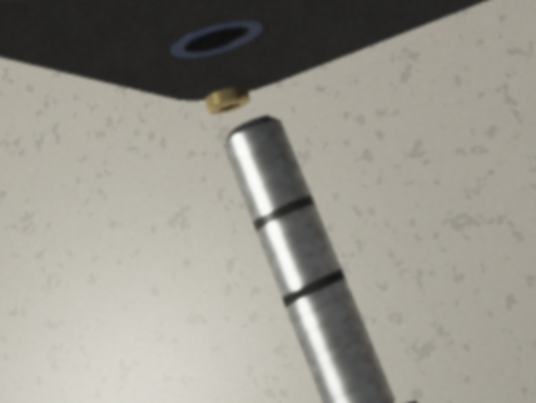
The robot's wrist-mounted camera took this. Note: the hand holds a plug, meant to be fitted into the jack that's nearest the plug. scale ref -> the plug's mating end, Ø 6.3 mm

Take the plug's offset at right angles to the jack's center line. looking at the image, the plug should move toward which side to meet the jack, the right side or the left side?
the left side
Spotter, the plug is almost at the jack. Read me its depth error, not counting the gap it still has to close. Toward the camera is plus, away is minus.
-1.7 mm
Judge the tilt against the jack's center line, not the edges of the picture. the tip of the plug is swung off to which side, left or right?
left
